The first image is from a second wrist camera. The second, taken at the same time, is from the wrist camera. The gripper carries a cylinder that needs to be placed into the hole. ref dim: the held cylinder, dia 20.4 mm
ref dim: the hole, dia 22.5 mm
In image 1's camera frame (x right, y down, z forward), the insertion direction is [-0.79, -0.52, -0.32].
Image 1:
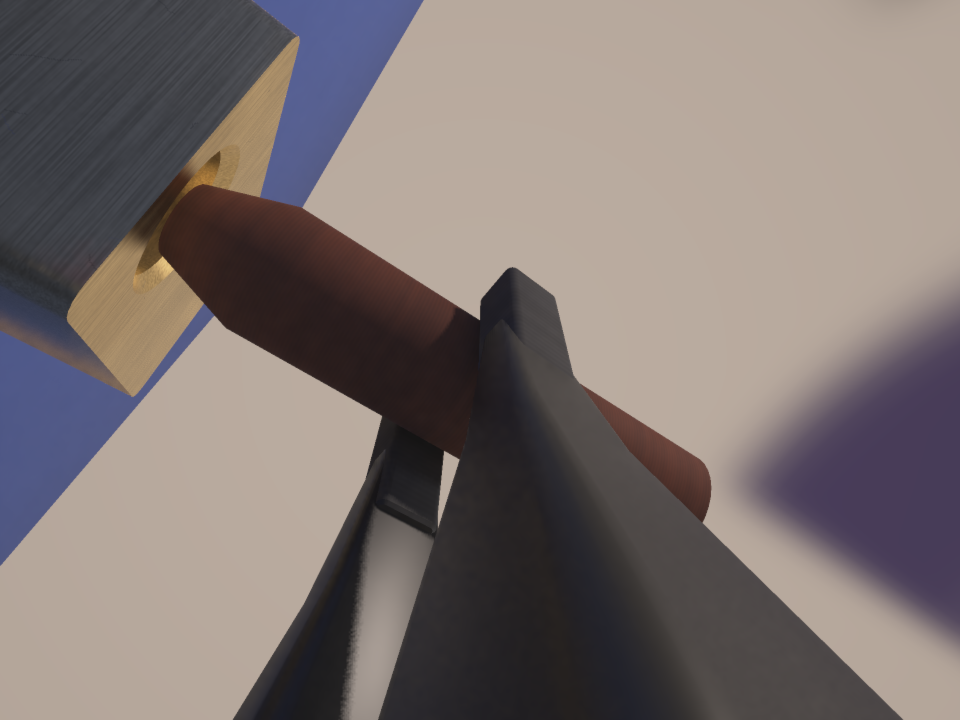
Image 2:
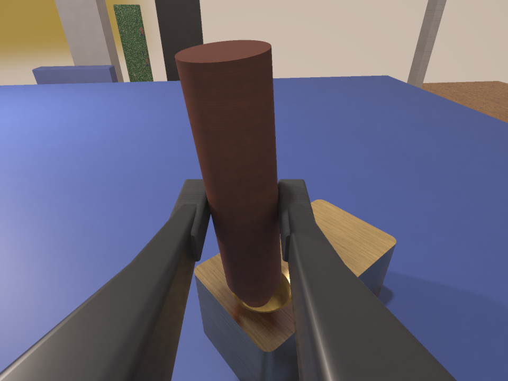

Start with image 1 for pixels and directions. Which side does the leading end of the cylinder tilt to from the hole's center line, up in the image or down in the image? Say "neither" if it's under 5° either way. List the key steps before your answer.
Leading end at (185, 220)
30 mm back along its center line: (373, 332)
If it were straight, that would be at (369, 335)
The difference has a component of 4.3 px up in the image
At about 6.5 px/mm, that's 4.3 / 6.5 = 0.7 mm
Its rear end leans asin(0.7 / 30) = 1° that way, so its leading end points down in the image
So: neither

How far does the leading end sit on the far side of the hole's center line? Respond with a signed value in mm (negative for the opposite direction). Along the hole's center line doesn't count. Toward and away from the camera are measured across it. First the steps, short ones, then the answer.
Image 1: leading end at (185, 220), hole at (189, 220)
Image 2: leading end at (256, 294), hole at (263, 284)
Let g be the gap along the axis, d the offset away from image 1's camera, and s the offset downward in image 1
s ≈ 0.4 mm
In image 1 it looks -0.4 mm out along the axis: 0.98 g + 0.2 d = -0.4
In image 2 it looks -3.7 mm out along the axis: 0.65 g + 0.67 d - 0.37 s = -3.7
Solving: g = 0.8 mm, d = -6.1 mm
So: -6.1

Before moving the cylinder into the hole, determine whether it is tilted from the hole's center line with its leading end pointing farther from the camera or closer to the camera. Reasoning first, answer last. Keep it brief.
If it were straight, the cylinder would be seen about 78° from end-on
It's seen about 72° from end-on
Its rear end leans 78 - 72 = 6° closer to the camera, so its leading end points farther from the camera
So: Farther
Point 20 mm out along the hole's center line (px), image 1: (309, 294)
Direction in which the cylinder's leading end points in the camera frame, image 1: [-0.83, -0.51, -0.21]
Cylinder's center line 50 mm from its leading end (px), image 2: (242, 192)
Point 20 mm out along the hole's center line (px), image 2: (264, 247)
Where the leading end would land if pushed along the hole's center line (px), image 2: (256, 295)
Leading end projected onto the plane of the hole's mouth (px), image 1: (179, 216)

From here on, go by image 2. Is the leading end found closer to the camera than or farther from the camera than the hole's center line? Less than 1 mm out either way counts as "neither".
Closer

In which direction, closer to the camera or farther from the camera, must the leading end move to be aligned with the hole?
Farther
